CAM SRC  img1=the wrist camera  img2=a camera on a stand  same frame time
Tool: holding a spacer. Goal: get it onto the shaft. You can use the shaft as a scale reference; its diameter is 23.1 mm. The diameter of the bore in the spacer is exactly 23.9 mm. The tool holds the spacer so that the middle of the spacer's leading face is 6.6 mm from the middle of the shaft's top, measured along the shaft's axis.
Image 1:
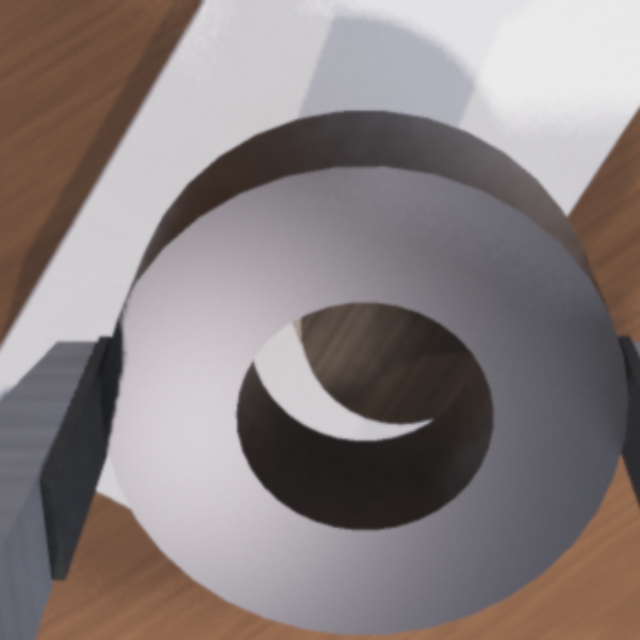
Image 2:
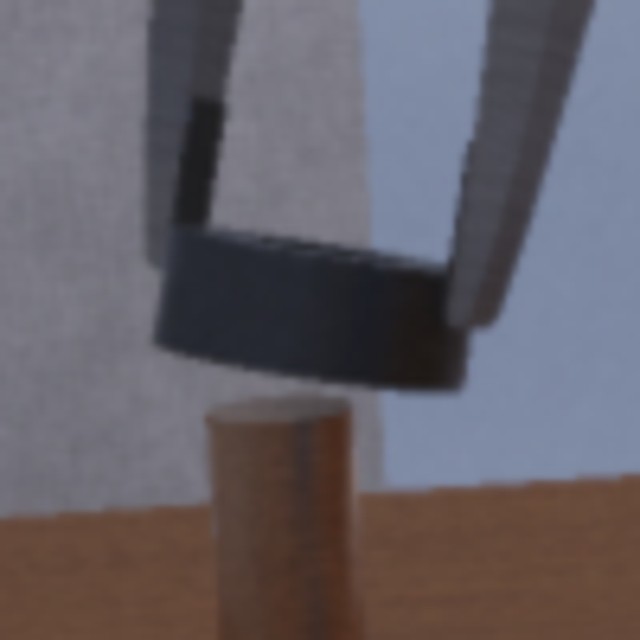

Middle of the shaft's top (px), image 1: x=405, y=324
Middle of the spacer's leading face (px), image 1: x=365, y=339
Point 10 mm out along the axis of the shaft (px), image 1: x=421, y=345
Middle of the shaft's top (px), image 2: x=280, y=408
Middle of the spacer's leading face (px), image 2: x=307, y=367
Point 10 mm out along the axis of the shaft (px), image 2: x=276, y=344
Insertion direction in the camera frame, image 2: [0.05, 1.00, 0.04]
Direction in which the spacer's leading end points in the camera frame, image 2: [-0.15, 0.99, -0.06]
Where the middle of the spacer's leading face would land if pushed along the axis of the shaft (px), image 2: x=309, y=410
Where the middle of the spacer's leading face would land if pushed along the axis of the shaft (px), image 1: x=356, y=325
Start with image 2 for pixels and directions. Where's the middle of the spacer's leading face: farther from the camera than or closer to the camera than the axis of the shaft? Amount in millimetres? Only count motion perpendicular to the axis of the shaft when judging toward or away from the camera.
2.9 mm closer
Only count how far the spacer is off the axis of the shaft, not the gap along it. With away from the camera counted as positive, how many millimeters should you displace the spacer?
2.9 mm
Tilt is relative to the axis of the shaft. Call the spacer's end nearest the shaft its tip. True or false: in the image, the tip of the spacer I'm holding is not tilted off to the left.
False
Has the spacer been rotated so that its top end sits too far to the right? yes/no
yes
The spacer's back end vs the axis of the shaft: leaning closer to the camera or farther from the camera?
Farther
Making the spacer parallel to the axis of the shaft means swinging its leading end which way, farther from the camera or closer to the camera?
Farther
